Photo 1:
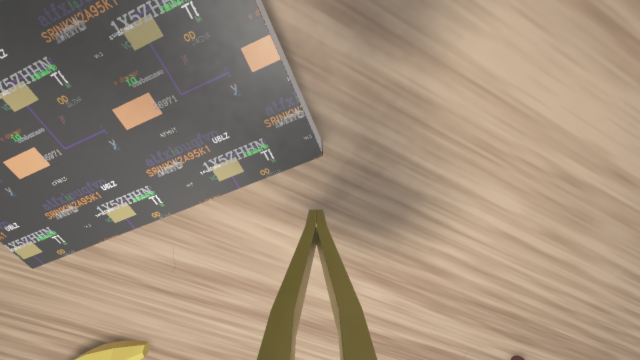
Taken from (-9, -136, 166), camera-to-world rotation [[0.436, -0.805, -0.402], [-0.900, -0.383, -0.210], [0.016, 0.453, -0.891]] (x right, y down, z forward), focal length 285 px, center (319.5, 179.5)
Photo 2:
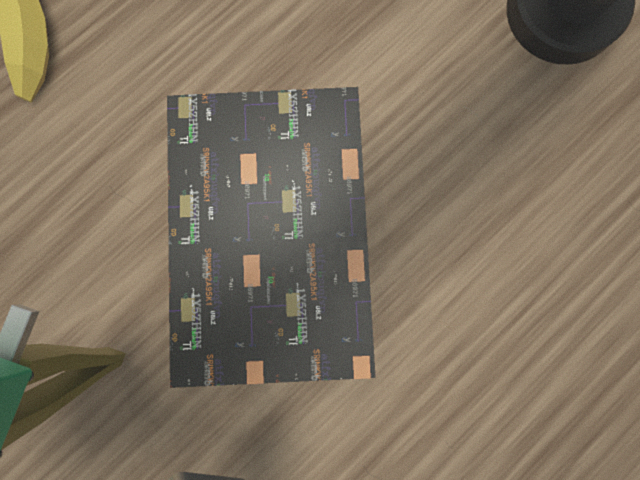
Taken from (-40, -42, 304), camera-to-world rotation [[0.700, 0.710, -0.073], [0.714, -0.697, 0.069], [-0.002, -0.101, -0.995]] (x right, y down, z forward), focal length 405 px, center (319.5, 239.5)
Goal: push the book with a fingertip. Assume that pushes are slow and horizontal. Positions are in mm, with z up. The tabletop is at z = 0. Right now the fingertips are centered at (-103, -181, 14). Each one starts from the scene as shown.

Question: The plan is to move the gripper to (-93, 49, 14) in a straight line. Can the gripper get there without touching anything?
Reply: No

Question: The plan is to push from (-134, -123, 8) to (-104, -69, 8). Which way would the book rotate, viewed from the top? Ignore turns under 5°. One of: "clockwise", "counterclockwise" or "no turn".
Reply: no turn

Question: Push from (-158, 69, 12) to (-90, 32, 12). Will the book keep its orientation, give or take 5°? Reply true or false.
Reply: false

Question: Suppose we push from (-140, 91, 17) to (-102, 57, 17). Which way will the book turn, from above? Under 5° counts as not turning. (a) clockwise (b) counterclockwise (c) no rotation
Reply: a

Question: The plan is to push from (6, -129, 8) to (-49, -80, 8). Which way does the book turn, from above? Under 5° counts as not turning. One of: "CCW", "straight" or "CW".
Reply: straight

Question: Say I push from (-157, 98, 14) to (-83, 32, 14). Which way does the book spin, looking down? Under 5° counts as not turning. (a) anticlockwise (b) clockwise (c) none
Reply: b

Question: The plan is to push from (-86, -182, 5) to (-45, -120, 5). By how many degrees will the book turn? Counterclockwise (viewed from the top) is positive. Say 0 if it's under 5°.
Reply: 18

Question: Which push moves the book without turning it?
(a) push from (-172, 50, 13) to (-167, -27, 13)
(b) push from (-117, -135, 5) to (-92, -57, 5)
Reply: (b)

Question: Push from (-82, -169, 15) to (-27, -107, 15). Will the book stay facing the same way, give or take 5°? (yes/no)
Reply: no

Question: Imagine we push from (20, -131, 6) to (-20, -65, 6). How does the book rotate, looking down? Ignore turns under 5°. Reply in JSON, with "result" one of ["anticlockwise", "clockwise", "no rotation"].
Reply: {"result": "anticlockwise"}

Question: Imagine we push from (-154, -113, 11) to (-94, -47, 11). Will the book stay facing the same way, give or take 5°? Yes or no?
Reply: Yes

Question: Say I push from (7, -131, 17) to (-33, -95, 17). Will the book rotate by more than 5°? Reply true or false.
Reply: false

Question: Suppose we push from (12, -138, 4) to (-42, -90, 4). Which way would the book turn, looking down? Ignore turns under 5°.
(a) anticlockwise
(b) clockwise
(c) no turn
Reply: c
